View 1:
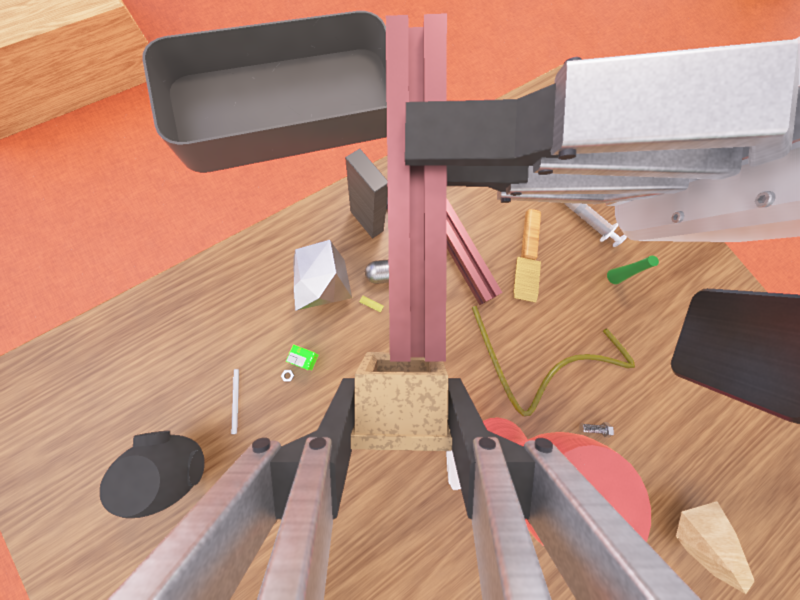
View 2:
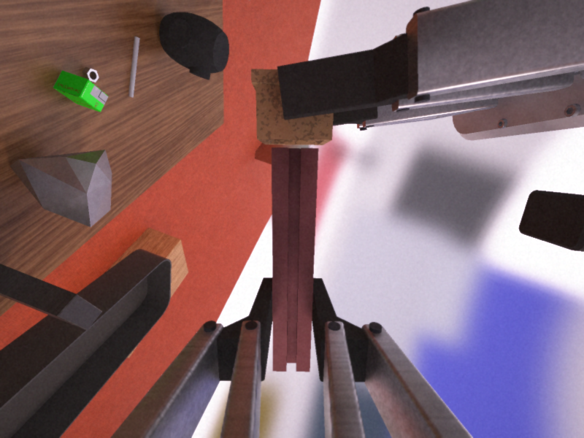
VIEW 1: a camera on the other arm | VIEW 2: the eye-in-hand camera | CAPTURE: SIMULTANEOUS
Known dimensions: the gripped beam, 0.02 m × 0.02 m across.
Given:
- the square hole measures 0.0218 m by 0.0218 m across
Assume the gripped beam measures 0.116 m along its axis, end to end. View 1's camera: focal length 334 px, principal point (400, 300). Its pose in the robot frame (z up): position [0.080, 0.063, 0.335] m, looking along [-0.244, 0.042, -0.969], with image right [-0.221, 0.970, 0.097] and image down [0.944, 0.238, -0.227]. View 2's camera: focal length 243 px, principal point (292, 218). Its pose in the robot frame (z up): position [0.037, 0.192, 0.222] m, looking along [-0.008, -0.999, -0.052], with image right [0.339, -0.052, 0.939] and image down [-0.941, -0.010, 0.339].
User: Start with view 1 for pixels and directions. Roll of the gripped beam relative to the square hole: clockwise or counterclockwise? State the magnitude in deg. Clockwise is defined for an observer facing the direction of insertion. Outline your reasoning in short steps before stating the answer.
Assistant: Across its leading end, its midline runs from (391, 354) to (443, 354)
Matched to the square hole, that would run from (391, 354) to (443, 354)
So it's rolled about 0°
=> 0°

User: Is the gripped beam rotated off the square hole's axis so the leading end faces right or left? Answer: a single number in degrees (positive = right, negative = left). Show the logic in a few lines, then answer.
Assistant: Leading end at (417, 354)
50 mm back along its center line: (416, 222)
If it were straight, that would be at (418, 222)
The difference has a component of 1.9 px left
At about 2.68 px/mm, that's 1.9 / 2.68 = 0.7 mm
Its tail end leans asin(0.7 / 50) = 1° that way, so its leading end points right
=> 1

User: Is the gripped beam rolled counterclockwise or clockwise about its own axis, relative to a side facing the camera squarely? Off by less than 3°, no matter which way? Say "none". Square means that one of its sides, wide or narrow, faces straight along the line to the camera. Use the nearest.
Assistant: none

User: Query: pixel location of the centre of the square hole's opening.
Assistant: (402, 362)

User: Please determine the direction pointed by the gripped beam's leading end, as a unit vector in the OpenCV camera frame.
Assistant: [0.01, 1.00, 0.08]

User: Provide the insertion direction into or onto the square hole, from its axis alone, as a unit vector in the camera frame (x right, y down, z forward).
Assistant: [0.00, 1.00, 0.08]

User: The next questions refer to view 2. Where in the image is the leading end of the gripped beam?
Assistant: (294, 148)

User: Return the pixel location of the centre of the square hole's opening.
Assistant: (294, 142)

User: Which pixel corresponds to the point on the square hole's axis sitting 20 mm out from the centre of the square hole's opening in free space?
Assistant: (293, 184)

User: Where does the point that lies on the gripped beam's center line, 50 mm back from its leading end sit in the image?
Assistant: (293, 249)

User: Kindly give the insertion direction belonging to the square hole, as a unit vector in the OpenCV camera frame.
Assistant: [0.01, -0.97, -0.23]

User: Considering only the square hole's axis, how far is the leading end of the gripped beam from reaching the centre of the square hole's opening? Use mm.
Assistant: 3.2 mm

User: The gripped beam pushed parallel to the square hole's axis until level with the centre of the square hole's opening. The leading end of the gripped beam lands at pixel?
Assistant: (294, 141)

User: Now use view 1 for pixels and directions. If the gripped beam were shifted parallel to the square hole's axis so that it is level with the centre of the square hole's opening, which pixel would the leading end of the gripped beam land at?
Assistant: (417, 362)

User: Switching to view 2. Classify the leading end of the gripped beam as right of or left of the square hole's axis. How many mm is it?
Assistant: right, 0.3 mm
